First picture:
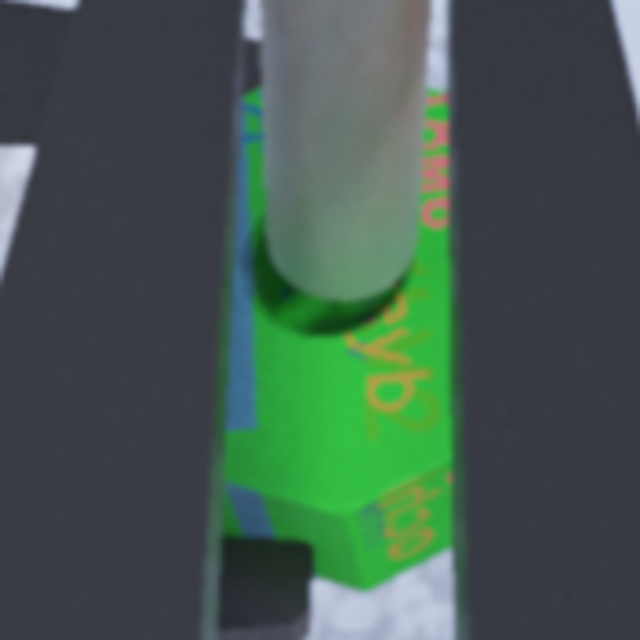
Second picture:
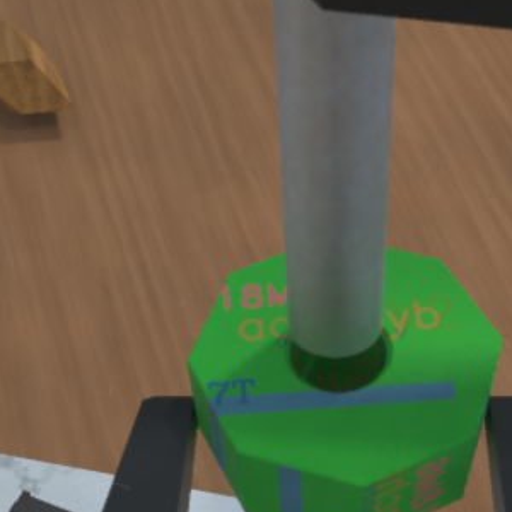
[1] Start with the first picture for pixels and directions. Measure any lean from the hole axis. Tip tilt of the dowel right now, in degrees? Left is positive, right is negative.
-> +7°
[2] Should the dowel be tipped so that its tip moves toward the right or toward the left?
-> Its tip should move toward the right.
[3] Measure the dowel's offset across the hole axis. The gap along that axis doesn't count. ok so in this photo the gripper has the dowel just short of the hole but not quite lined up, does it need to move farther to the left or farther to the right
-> farther to the left
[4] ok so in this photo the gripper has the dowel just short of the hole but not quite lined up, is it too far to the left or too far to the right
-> too far to the right
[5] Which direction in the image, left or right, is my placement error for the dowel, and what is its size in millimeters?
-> Right, 2 mm
